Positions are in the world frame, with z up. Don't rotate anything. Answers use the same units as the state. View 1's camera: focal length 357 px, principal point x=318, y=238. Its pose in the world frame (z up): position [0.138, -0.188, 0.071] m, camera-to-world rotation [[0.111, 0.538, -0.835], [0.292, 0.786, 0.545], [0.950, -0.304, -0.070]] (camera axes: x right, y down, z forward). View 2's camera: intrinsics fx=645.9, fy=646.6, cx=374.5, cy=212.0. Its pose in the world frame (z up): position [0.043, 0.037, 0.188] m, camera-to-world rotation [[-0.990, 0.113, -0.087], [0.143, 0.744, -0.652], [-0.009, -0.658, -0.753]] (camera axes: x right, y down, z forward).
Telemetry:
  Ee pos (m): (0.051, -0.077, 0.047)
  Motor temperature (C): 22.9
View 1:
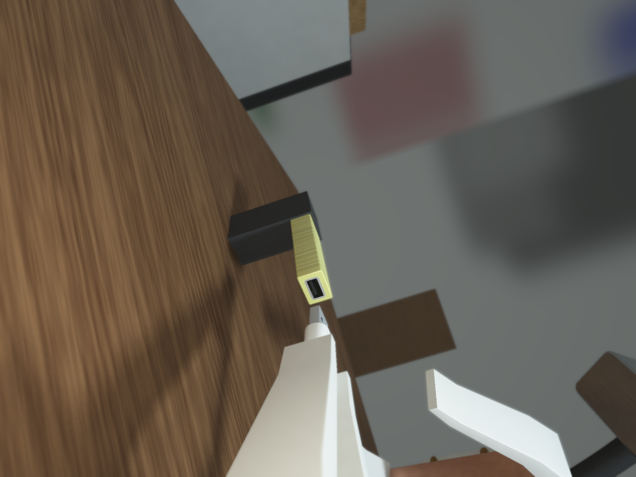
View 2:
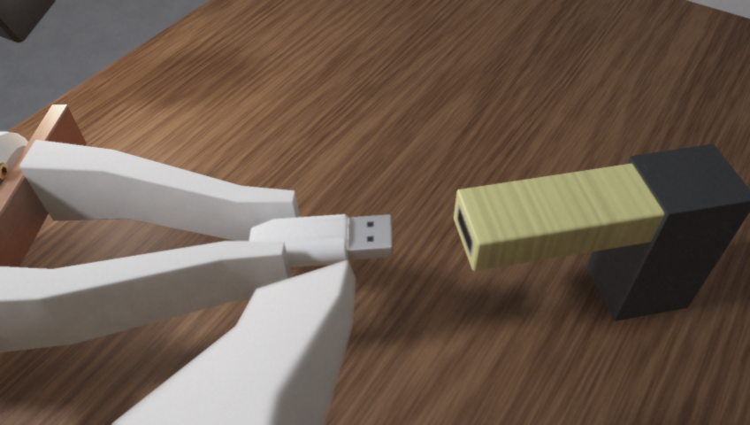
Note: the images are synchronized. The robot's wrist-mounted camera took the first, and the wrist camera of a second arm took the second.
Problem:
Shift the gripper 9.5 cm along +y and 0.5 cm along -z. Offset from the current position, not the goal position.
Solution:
(0.000, 0.095, -0.005)
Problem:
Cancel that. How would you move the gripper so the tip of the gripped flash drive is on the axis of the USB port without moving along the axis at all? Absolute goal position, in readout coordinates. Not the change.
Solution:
(0.051, -0.075, 0.047)
